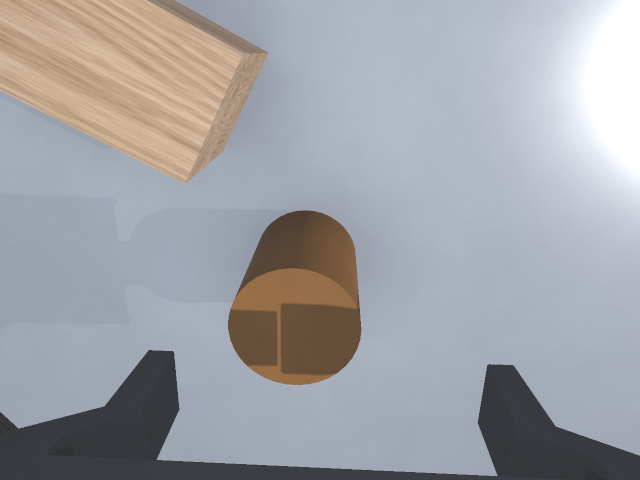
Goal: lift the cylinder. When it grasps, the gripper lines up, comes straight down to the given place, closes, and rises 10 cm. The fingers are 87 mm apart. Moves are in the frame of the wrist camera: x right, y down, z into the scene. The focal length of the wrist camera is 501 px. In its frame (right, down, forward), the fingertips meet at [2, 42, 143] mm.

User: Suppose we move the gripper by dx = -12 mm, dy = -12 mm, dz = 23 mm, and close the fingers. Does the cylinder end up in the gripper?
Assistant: No.

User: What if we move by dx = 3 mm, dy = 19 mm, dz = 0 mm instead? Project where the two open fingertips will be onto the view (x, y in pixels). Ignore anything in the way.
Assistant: [188, 448] and [494, 462]

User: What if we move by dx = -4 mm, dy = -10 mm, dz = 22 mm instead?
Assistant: [183, 333] and [448, 344]

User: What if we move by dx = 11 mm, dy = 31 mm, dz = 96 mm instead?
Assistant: [256, 389] and [439, 396]

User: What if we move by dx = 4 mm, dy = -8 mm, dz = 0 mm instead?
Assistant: [189, 352] and [495, 364]

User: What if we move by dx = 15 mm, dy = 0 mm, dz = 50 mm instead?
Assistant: [252, 345] and [479, 354]

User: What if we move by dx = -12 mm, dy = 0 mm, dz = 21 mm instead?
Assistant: [158, 363] and [424, 374]

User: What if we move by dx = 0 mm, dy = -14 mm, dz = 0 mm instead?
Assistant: [176, 331] and [482, 343]
